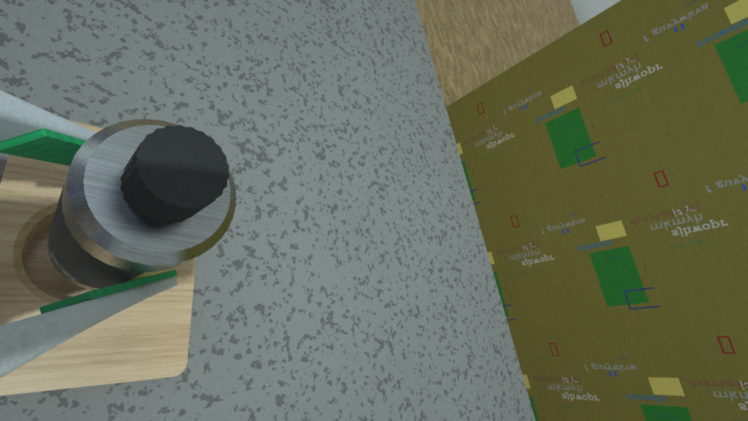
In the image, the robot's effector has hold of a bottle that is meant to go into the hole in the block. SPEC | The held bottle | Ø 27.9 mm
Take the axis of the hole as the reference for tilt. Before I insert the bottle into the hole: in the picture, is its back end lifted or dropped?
Dropped

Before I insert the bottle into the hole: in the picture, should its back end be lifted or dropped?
Lifted

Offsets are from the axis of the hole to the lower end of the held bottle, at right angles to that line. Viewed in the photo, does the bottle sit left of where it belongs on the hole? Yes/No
No

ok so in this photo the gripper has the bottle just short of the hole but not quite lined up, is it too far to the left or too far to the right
too far to the right

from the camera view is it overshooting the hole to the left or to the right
to the right

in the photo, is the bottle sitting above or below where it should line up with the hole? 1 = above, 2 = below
2

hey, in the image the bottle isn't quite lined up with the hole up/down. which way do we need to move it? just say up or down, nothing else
up

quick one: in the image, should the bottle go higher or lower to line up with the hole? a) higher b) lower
a
